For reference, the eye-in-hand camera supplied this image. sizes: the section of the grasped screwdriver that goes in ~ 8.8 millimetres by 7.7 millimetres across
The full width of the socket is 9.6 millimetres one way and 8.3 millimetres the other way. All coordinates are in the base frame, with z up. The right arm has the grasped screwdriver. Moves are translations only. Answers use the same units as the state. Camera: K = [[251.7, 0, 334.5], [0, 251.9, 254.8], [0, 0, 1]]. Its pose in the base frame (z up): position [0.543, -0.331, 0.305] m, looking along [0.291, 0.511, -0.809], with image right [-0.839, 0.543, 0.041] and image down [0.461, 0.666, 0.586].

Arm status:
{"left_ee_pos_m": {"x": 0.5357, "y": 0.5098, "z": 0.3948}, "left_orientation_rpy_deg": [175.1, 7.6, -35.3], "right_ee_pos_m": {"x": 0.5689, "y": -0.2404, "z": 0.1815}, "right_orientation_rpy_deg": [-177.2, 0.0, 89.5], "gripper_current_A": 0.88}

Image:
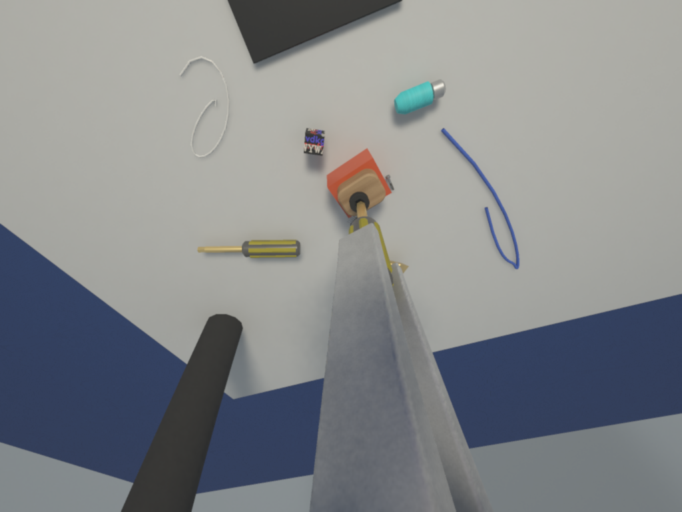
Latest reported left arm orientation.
[175.1, 7.6, -35.3]
